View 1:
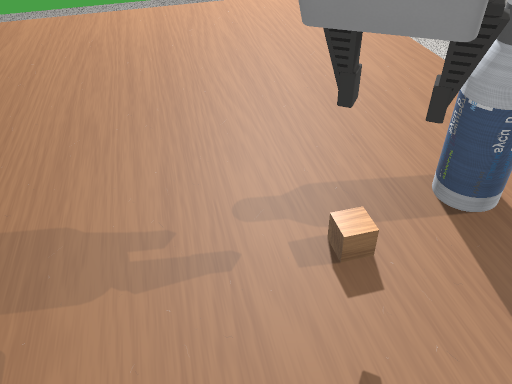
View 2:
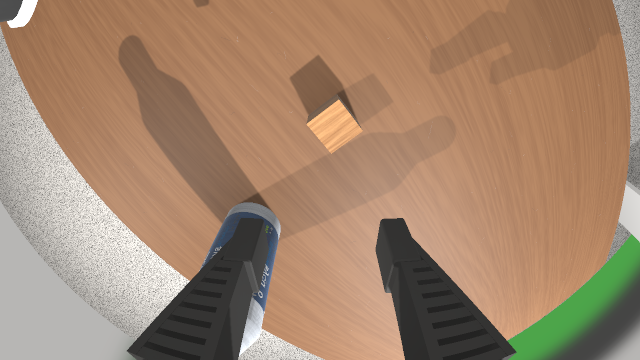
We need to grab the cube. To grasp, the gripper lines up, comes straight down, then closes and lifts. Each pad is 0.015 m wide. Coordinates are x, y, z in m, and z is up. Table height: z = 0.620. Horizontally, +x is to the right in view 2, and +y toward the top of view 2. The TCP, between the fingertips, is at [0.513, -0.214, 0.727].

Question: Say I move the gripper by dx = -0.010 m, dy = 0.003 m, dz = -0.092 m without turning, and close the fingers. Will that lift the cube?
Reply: No

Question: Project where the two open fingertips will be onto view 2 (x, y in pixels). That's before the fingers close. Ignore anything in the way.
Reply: [277, 147] and [338, 147]

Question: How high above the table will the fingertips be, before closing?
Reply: 0.015 m
